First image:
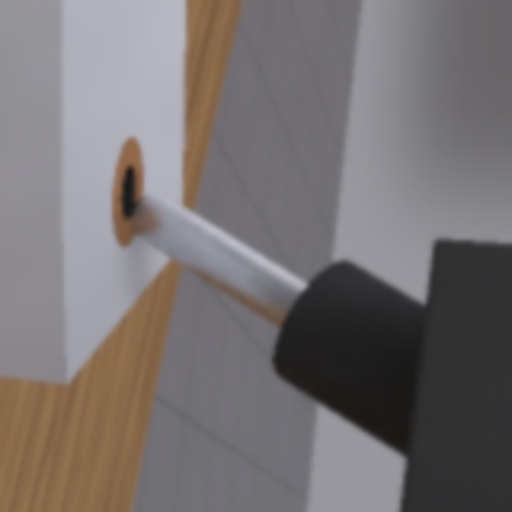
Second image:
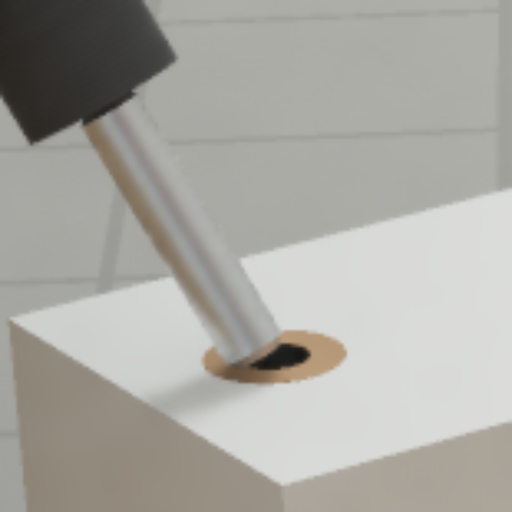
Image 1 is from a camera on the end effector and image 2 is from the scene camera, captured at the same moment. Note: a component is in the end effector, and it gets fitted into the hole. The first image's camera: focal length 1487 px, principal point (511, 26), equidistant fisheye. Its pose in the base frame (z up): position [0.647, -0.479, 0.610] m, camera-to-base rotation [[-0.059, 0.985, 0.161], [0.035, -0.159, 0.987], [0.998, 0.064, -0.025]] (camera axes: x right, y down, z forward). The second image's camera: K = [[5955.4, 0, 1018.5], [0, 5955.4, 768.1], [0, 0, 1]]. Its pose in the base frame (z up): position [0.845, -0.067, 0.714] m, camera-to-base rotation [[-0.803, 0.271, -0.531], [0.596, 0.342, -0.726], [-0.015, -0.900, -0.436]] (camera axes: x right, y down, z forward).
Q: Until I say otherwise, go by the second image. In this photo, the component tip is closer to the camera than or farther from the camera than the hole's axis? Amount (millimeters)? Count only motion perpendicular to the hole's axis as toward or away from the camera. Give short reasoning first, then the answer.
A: The second image: tip at (258, 356), hole at (274, 357)
The first image: tip at (142, 210), hole at (128, 192)
Let g be the gap along the axis, d the offset away from the second image's camera, and s the offset to the right in the second image
s ≈ -0.9 mm
In the second image it looks 0.1 mm out along the axis: 0.93 g + 0.37 d = 0.1
In the first image it looks 1.3 mm out along the axis: 0.96 g - 0.27 d + 0.06 s = 1.3
Solving: g = 0.9 mm, d = -1.9 mm
Answer: closer, 1.9 mm

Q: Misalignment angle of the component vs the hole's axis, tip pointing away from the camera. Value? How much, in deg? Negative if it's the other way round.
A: -15
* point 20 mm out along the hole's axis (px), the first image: (377, 212)
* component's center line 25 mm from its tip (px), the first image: (392, 366)
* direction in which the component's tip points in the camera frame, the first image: [-0.83, -0.40, 0.38]
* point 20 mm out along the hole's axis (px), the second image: (251, 47)
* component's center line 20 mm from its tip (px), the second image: (86, 72)
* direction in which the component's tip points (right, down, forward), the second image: [0.49, 0.84, 0.23]
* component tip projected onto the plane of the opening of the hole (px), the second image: (259, 369)
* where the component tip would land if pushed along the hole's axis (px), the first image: (132, 209)

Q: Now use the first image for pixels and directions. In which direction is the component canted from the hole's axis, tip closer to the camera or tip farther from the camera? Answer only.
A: farther

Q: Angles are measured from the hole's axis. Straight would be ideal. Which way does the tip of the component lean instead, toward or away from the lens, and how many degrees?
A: Away from the lens, 20°

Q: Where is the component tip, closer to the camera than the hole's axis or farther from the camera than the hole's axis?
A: farther

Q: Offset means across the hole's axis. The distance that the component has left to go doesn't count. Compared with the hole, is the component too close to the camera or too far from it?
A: Too far
